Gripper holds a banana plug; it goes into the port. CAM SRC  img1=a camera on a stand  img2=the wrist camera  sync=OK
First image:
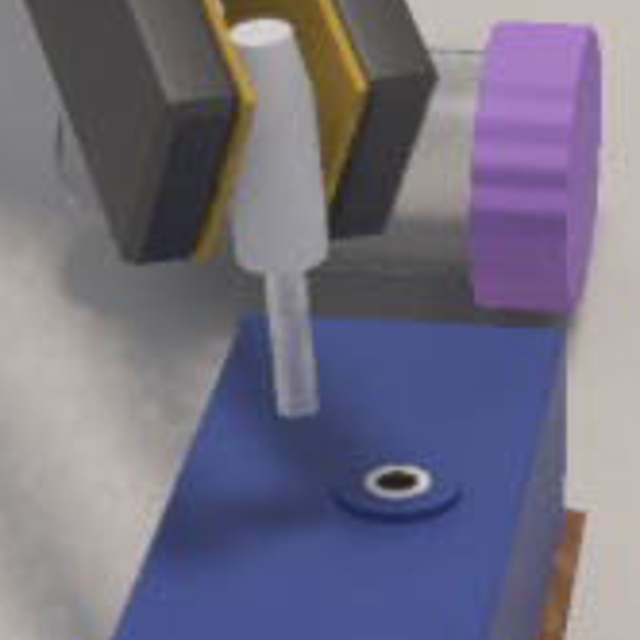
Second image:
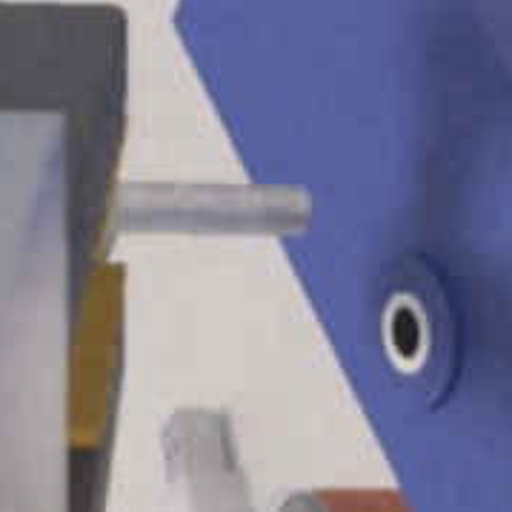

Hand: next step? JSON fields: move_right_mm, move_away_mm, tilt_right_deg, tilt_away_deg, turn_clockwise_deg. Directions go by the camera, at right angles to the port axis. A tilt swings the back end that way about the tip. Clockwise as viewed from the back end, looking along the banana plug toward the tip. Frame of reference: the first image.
{"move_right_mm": 9.8, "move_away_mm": 4.8, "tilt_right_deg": 4, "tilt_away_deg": 2, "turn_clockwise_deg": 0}
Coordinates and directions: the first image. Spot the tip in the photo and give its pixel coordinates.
(298, 413)
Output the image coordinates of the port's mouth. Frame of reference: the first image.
(397, 481)
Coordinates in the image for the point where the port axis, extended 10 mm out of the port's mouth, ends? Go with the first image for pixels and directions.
(396, 394)
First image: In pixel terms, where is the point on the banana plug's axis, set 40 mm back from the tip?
(261, 47)
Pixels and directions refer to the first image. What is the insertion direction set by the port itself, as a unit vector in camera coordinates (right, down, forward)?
[0.04, 0.87, 0.50]
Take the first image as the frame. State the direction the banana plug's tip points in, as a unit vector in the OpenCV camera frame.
[0.10, 0.85, 0.52]
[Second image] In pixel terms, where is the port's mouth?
(406, 332)
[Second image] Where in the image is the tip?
(303, 210)
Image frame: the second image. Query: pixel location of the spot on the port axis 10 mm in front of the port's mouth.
(302, 343)
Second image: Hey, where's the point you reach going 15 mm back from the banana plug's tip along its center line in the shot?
(132, 207)
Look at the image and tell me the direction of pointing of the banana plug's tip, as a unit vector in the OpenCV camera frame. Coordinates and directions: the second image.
[0.88, 0.01, 0.48]
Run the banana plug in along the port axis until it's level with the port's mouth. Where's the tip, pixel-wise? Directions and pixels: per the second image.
(415, 203)
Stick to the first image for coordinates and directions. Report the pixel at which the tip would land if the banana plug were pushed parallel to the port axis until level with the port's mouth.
(301, 506)
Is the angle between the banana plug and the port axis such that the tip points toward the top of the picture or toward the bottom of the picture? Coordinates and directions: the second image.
Down
